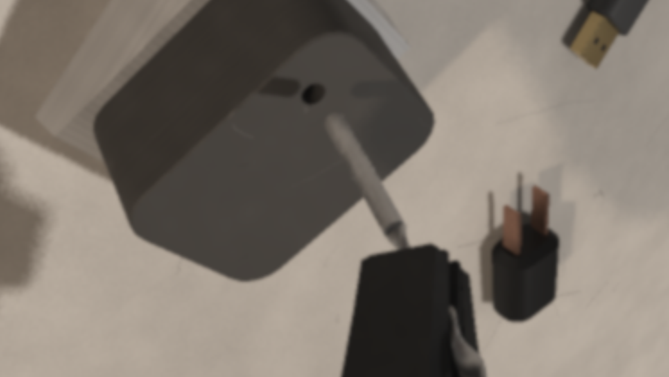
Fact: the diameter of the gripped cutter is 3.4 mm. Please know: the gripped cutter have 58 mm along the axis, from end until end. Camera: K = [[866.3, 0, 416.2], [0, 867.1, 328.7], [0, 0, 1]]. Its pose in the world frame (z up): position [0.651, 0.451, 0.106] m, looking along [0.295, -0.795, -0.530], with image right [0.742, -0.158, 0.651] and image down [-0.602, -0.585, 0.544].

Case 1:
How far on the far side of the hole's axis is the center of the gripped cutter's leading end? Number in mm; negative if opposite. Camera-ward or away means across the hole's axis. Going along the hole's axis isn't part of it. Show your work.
Leading end at (333, 120), hole at (313, 94)
Gap along the axis ≈ 7.7 mm
Pushed straight in, it lands at (315, 89)
Its miss has a component of 3.1 px to the near side
Scale that way ≈ 4.51 px/mm
Offset = 3.1 / 4.51 = 0.7 mm
So: -0.7
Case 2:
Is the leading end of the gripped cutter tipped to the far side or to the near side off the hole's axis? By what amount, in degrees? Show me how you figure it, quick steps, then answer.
Leading end at (333, 120)
50 mm back along its center line: (467, 359)
If it were straight, that would be at (483, 369)
The difference has a component of 15.3 px to the near side
At about 3.19 px/mm, that's 15.3 / 3.19 = 4.8 mm
Its tail end leans asin(4.8 / 50) = 6° that way, so its leading end points to the far side
So: 6° to the far side
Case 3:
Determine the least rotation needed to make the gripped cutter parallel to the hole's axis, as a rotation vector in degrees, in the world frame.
[5, 2, 2]
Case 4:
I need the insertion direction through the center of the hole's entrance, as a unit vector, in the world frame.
[0.27, 0.14, -0.95]
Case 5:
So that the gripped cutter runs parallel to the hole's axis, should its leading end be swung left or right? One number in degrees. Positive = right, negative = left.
-1
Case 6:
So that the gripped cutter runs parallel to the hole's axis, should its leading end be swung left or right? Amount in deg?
1° left
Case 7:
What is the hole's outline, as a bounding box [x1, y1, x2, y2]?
[301, 83, 325, 104]
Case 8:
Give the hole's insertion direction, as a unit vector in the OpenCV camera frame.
[-0.44, -0.77, 0.47]
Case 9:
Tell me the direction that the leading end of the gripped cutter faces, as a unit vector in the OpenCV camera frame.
[-0.39, -0.74, 0.55]
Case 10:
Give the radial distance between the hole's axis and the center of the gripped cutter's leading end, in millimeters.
0.9
